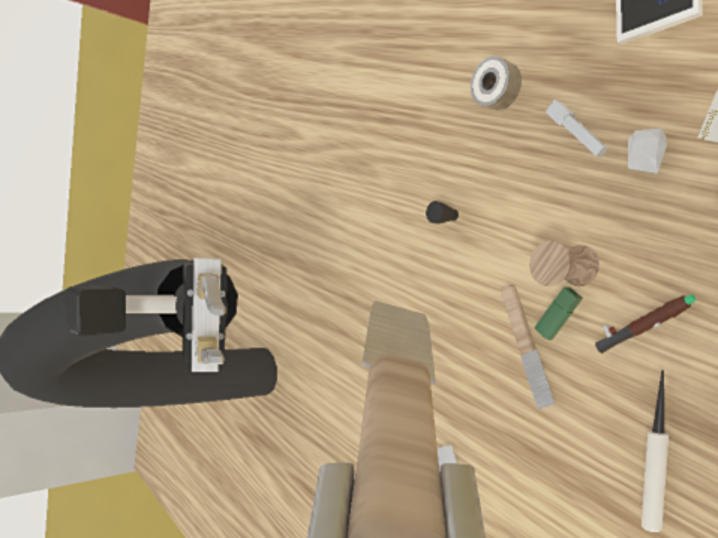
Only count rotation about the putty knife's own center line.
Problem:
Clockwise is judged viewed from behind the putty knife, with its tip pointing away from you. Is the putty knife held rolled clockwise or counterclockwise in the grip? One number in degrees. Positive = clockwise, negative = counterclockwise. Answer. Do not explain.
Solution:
16

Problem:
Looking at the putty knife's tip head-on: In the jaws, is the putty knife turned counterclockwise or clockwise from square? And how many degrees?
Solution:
16° counterclockwise

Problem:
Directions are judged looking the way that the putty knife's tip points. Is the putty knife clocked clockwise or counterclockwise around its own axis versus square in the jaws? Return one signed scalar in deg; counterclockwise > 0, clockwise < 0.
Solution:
-16

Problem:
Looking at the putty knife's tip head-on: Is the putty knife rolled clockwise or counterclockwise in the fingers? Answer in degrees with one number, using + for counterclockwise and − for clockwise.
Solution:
16
